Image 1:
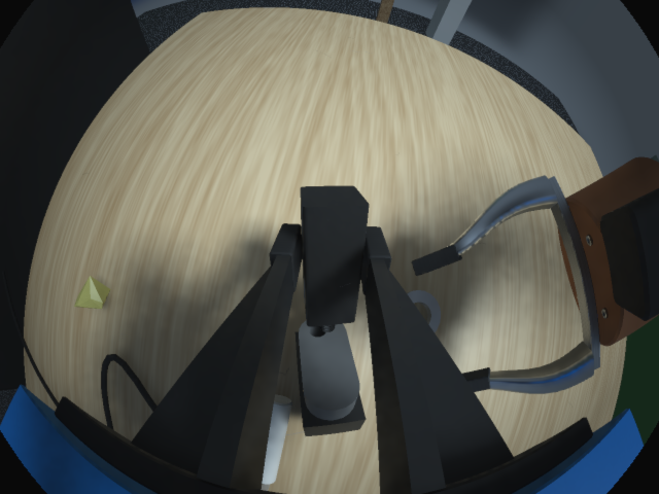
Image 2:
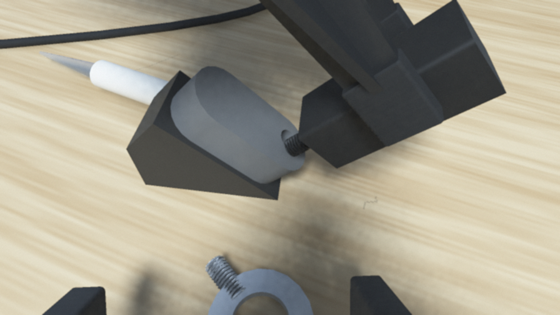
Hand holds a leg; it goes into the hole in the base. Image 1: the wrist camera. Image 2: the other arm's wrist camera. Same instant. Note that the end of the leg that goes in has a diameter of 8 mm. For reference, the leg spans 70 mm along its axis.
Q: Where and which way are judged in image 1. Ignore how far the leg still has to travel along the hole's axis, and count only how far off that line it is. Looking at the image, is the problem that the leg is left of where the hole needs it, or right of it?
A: It's right of it.

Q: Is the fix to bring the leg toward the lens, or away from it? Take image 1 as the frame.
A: Toward the lens, 1.0 mm.
